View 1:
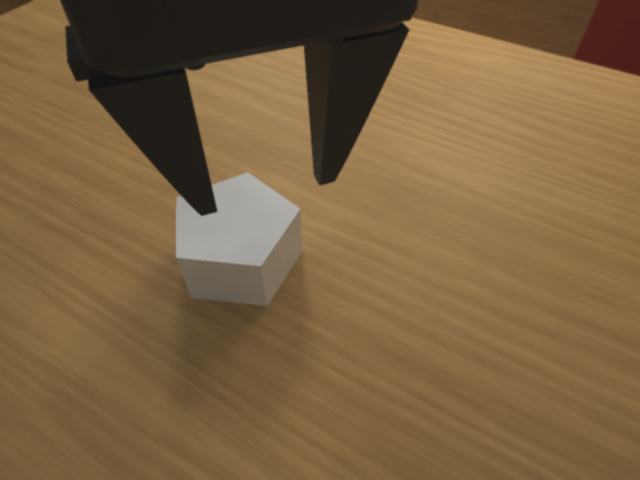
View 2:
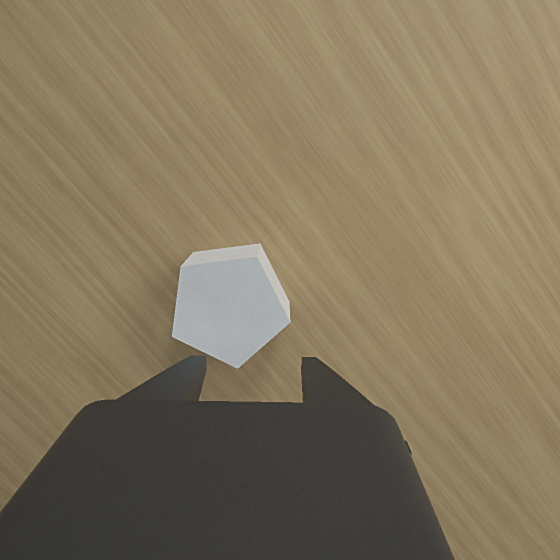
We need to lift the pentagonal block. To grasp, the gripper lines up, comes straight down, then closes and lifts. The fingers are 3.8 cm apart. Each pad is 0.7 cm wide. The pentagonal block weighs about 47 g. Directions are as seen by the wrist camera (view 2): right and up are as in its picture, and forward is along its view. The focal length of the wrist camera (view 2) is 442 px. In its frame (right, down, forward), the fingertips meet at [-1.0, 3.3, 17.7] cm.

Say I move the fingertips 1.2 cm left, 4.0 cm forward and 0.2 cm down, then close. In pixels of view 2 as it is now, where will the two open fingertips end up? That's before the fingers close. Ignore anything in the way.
[195, 351] and [273, 352]

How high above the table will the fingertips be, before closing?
1.2 cm

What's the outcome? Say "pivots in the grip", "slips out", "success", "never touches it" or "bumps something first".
slips out
